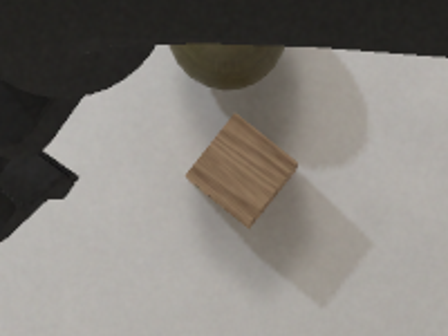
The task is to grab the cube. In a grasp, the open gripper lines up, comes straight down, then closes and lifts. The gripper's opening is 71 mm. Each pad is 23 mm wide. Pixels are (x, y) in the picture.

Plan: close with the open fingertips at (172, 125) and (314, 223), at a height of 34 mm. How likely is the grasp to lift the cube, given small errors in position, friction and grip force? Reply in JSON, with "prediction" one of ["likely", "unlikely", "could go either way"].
{"prediction": "could go either way"}
